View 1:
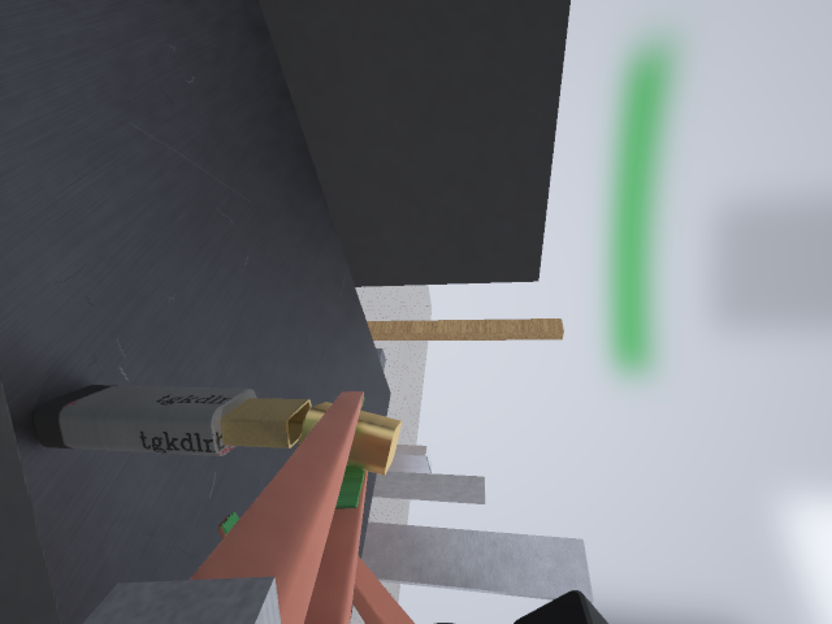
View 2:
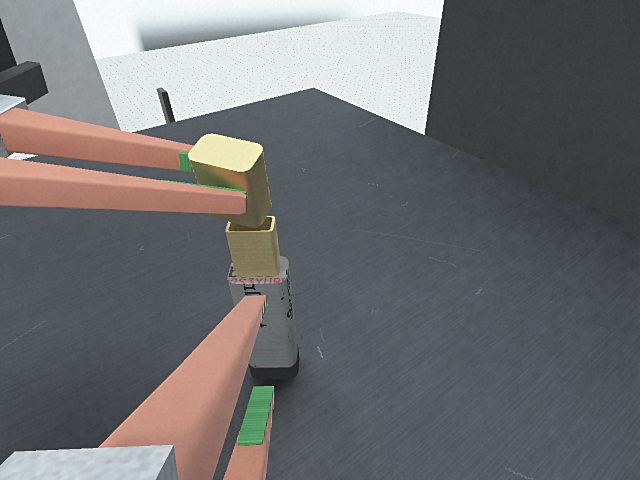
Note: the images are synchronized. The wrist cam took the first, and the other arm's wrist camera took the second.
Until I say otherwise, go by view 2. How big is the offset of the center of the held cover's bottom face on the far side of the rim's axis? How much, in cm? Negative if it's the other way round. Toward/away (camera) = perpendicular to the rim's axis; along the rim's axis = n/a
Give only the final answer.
0.2

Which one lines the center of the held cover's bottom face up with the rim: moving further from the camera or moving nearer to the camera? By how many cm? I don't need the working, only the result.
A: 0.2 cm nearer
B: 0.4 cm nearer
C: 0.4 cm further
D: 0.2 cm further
A

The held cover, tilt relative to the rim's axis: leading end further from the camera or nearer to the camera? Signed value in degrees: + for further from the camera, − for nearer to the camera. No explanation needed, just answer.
14

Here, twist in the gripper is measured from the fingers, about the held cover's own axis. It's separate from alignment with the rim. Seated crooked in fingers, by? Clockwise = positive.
+18°

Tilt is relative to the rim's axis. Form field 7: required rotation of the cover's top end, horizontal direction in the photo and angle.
Right, 2°

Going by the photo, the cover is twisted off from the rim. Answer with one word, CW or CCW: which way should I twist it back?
CCW

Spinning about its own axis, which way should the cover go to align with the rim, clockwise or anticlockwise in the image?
It should go anticlockwise.

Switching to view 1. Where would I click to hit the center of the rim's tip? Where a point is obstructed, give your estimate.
[300, 422]

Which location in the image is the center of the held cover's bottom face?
[313, 425]

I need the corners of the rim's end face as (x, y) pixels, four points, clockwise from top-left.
[285, 420], [310, 398], [313, 424], [288, 450]

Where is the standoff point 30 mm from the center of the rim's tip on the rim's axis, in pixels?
[395, 425]

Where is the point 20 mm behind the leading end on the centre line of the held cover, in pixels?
[377, 441]

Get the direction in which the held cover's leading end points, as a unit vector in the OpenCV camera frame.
[-0.97, -0.22, 0.10]

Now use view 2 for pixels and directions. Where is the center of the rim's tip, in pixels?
[250, 223]

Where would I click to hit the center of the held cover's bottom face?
[240, 209]

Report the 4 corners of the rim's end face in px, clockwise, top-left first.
[229, 216], [275, 215], [272, 231], [224, 232]

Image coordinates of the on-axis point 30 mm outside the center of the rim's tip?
[236, 143]

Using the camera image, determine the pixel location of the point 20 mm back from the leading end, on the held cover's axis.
[228, 164]

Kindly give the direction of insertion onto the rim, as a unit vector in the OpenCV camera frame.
[0.03, 0.79, 0.61]

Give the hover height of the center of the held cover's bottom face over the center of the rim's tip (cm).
0.6 cm

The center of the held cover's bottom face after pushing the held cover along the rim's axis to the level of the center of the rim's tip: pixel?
[242, 222]

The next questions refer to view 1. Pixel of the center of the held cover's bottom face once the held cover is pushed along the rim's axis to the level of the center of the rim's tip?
[295, 424]

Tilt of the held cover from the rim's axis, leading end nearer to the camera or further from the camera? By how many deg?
Nearer, 8 degrees

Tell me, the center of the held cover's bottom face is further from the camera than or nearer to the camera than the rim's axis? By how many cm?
Nearer, 0.3 cm

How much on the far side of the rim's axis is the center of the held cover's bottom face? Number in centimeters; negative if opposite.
-0.3
